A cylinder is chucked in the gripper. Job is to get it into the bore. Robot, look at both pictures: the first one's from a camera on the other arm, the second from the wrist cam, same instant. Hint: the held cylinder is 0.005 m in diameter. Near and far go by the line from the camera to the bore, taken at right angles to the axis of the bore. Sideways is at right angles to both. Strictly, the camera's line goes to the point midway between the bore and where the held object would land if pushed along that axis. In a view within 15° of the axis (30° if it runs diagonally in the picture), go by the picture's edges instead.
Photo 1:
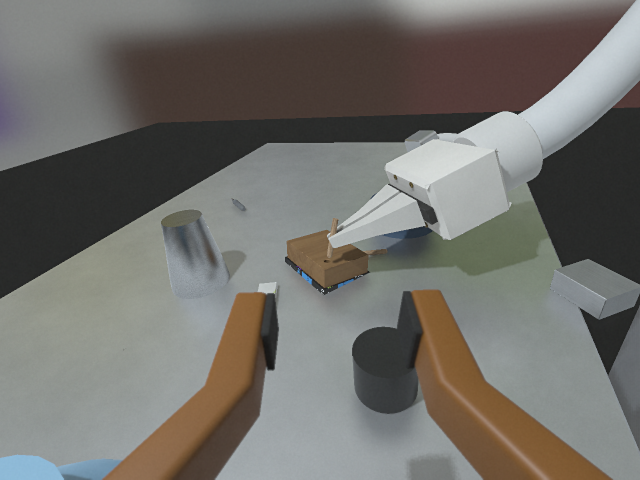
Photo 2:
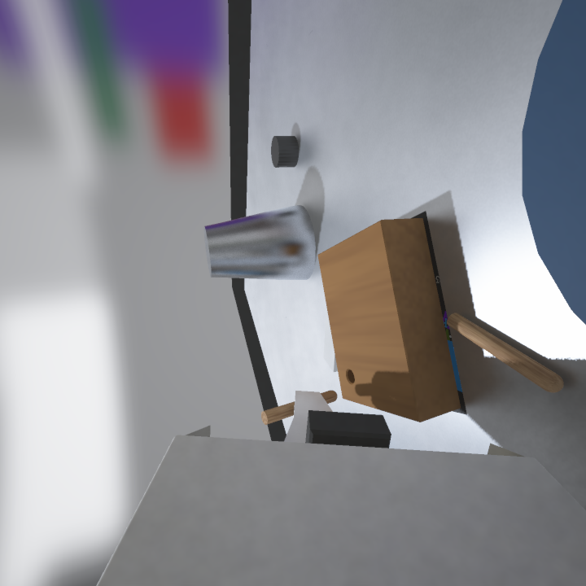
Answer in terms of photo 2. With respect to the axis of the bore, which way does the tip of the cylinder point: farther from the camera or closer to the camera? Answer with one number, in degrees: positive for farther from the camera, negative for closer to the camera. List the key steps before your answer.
Tip at (335, 394)
30 mm back along its center line: (277, 413)
If it were straight, that would be at (272, 412)
The difference has a component of 3.9 px closer to the camera
At about 0.7 px/mm, that's 3.9 / 0.7 = 5.6 mm
Its rear end leans asin(5.6 / 30) = 11° that way, so its tip points farther from the camera
Answer: 11
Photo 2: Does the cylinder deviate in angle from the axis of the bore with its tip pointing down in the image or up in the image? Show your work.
Tip at (335, 394)
30 mm back along its center line: (277, 413)
If it were straight, that would be at (272, 412)
The difference has a component of 2.4 px down in the image
At about 2.64 px/mm, that's 2.4 / 2.64 = 0.9 mm
Its rear end leans asin(0.9 / 30) = 2° that way, so its tip points up in the image
Answer: up
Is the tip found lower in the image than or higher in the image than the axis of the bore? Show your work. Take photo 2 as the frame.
Tip at (335, 394), bore at (350, 376)
Gap along the axis ≈ 7.2 mm
Pushed straight in, it lands at (349, 390)
Its miss has a component of 13.6 px down in the image
Scale that way ≈ 2.34 px/mm
Offset = 13.6 / 2.34 = 5.8 mm
Answer: lower
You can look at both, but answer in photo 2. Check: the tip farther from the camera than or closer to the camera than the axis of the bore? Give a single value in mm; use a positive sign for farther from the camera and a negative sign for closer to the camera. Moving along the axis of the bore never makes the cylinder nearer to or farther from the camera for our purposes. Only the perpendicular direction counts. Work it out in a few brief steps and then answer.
Photo 2: tip at (335, 394), bore at (350, 376)
Photo 1: tip at (329, 257), bore at (327, 260)
Let g be the gap along the axis, d the offset away from photo 2's camera, and s the offset downward in photo 2
s ≈ 5.8 mm
In photo 2 it looks 8.2 mm out along the axis: 0.87 g + 0.49 d - 0.01 s = 8.2
In photo 1 it looks 2.9 mm out along the axis: 0.87 g - 0.37 d - 0.33 s = 2.9
Solving: g = 7.2 mm, d = 4.0 mm
Answer: 4.0
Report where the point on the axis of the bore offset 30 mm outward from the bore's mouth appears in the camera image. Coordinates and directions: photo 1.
(327, 231)
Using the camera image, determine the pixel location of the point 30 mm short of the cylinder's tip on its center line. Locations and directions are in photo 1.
(334, 225)
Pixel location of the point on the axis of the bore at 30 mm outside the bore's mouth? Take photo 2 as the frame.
(288, 392)
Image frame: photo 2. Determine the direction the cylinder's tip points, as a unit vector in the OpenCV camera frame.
[0.83, -0.08, 0.55]
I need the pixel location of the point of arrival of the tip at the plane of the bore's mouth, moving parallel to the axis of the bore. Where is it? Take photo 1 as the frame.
(329, 264)
